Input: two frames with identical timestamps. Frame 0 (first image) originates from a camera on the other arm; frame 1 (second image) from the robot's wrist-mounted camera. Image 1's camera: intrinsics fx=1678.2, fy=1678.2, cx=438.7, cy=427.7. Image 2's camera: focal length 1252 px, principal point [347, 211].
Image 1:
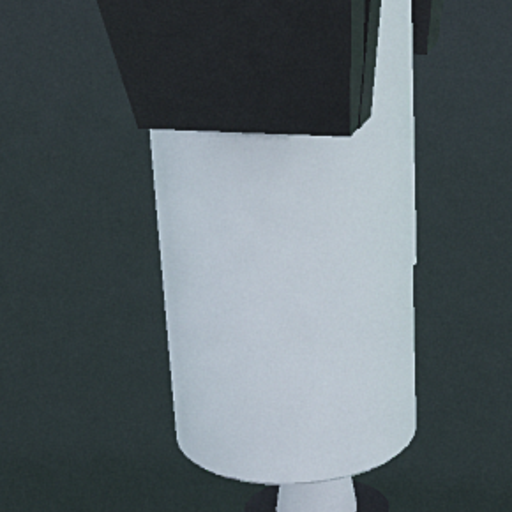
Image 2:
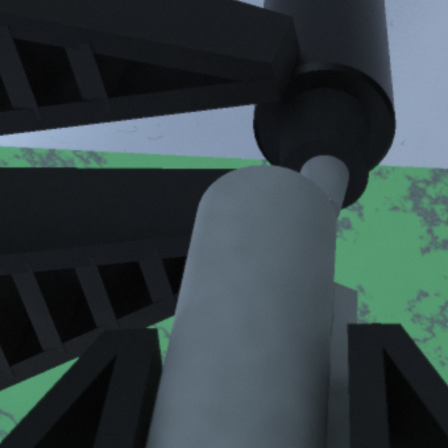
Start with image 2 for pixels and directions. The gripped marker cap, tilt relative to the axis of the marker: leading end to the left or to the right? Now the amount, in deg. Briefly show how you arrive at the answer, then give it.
Leading end at [266, 222]
30 mm back along its center line: [239, 430]
If it were straight, that would be at [253, 432]
The difference has a component of 14.3 px to the left
At about 12.22 px/mm, that's 14.3 / 12.22 = 1.2 mm
Its back end leans asin(1.2 / 30) = 2° that way, so its leading end points to the right
Answer: 2° right

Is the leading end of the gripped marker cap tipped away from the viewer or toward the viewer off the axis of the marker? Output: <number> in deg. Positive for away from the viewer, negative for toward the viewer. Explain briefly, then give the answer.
Leading end at [266, 222]
30 mm back along its center line: [239, 430]
If it were straight, that would be at [253, 432]
The difference has a component of 0.8 px toward the viewer
At about 8.84 px/mm, that's 0.8 / 8.84 = 0.1 mm
Its back end leans asin(0.1 / 30) = 0° that way
Answer: 0

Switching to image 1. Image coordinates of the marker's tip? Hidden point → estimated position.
[313, 413]

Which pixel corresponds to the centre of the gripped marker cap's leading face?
[297, 432]

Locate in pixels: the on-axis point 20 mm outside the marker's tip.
[303, 100]

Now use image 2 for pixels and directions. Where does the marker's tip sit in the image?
[324, 211]

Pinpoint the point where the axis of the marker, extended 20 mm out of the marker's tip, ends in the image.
[324, 337]

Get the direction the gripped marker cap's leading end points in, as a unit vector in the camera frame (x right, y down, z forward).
[0.02, -0.56, 0.83]

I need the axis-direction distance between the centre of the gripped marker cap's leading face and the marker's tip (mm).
1.3

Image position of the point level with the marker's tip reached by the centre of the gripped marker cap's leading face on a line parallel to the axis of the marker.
[267, 215]

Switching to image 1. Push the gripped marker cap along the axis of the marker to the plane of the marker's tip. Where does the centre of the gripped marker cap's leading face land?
[297, 451]
